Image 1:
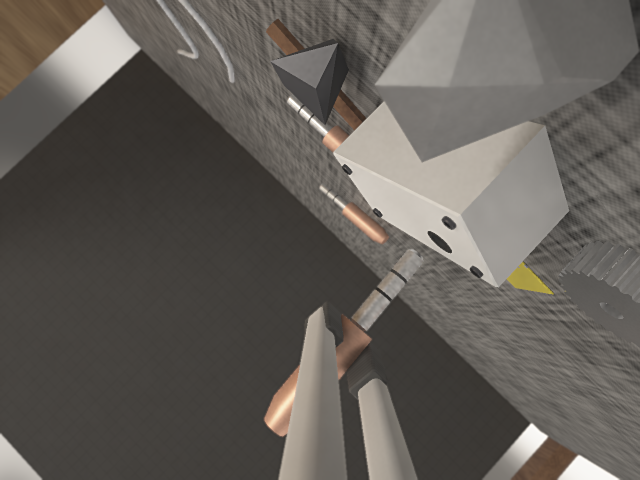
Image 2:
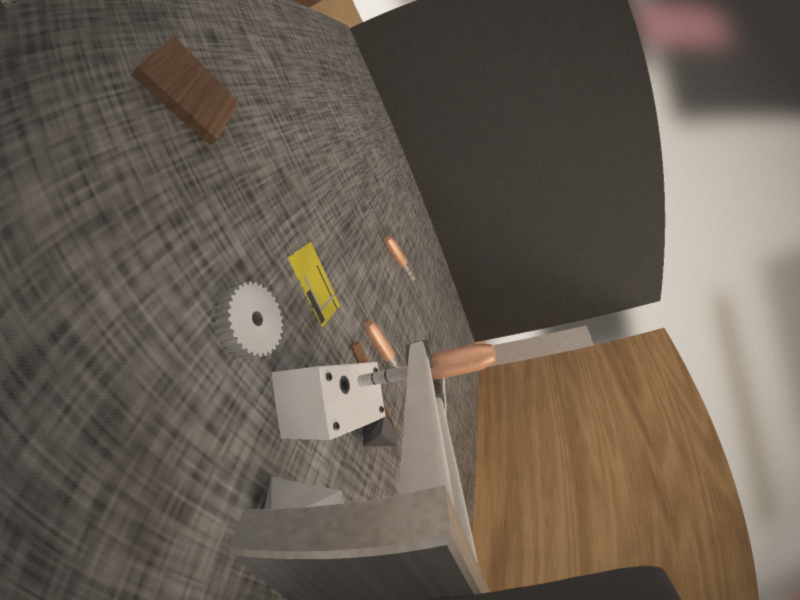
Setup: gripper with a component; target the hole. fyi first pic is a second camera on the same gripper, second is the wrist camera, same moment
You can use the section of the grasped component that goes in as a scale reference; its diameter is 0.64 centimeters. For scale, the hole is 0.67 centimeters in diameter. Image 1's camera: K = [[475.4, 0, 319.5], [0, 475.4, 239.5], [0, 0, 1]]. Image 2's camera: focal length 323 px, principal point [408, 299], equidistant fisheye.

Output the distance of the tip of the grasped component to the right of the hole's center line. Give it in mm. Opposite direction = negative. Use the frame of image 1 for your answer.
-2.5

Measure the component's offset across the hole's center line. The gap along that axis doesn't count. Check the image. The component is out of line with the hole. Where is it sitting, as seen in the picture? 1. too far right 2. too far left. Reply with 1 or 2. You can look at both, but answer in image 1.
2

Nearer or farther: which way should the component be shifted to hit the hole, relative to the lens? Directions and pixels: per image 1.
Nearer

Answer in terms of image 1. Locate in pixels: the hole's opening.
[439, 242]

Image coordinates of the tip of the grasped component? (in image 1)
[417, 253]

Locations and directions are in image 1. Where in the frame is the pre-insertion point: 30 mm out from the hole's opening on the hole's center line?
[373, 311]

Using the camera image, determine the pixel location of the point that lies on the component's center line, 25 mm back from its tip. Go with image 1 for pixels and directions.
[367, 314]

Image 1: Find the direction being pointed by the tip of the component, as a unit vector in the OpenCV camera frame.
[0.65, -0.76, 0.08]

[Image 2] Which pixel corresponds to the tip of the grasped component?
[359, 381]

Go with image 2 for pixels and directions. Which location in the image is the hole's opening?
[344, 384]

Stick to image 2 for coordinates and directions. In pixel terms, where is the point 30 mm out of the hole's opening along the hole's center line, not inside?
[397, 378]

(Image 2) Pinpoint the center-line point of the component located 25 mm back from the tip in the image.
[402, 373]

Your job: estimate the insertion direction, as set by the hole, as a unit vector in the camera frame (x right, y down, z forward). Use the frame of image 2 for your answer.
[-0.92, 0.21, 0.33]

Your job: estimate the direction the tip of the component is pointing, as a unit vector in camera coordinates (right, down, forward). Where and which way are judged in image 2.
[-0.89, 0.27, 0.36]

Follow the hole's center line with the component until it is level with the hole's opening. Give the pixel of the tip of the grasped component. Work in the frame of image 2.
[348, 382]

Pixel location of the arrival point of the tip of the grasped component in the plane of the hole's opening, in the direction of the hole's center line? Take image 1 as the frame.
[431, 238]
